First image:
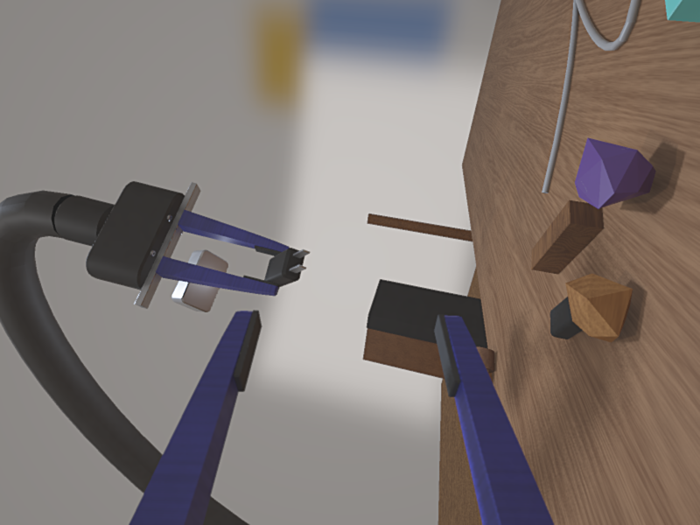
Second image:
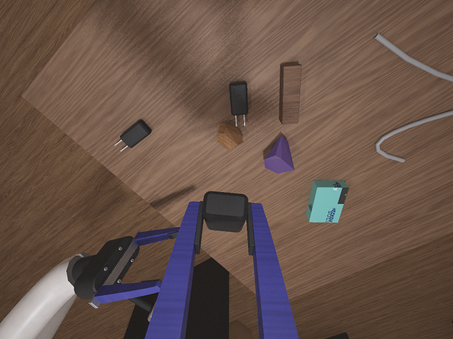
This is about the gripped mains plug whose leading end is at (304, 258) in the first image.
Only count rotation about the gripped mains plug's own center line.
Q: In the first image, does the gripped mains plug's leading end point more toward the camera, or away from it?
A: Toward

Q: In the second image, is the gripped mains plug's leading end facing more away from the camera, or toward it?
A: Away
